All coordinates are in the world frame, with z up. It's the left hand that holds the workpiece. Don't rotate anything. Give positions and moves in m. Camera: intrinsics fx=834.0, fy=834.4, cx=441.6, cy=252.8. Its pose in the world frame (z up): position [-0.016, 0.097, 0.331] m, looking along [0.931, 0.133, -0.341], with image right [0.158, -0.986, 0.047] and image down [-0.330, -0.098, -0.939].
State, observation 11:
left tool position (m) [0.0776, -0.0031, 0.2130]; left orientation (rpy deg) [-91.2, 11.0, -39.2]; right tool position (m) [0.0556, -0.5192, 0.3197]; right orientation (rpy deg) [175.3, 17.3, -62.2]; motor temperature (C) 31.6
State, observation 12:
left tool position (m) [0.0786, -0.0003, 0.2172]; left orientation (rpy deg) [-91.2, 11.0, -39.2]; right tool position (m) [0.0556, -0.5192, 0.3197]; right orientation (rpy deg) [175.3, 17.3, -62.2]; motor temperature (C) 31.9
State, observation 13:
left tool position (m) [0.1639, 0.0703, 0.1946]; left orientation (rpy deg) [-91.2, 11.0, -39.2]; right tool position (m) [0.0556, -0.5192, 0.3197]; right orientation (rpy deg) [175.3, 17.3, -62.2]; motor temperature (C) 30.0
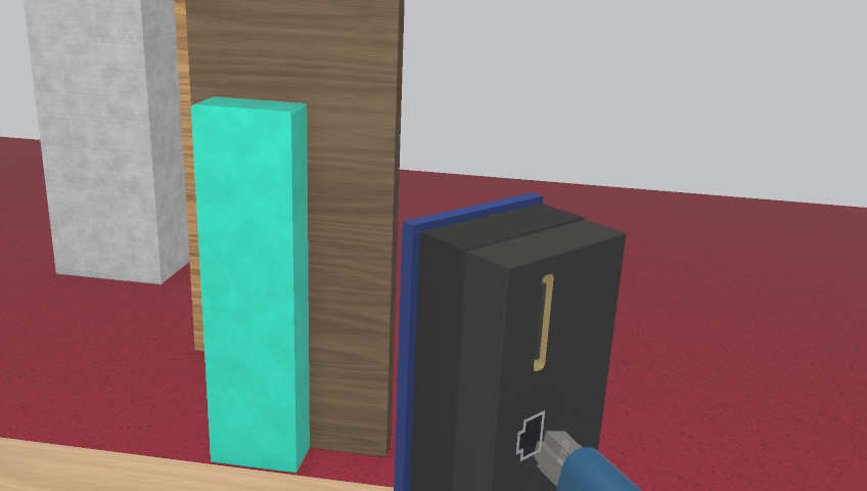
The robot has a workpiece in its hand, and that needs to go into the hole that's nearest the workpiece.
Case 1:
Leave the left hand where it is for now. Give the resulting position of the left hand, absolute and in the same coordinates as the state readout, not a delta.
[0.1639, 0.0703, 0.1946]
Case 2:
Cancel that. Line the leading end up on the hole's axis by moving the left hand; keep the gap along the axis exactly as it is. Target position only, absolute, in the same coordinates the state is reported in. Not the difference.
[0.1645, 0.0698, 0.1947]
